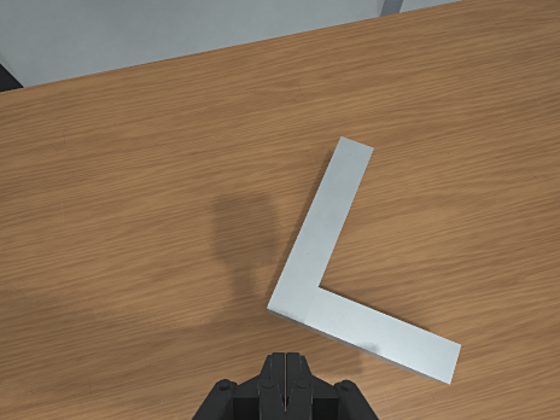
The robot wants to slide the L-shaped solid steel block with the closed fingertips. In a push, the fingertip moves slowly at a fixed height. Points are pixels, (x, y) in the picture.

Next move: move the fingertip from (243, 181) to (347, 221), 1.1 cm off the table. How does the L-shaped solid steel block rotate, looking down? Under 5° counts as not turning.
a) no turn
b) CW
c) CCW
b
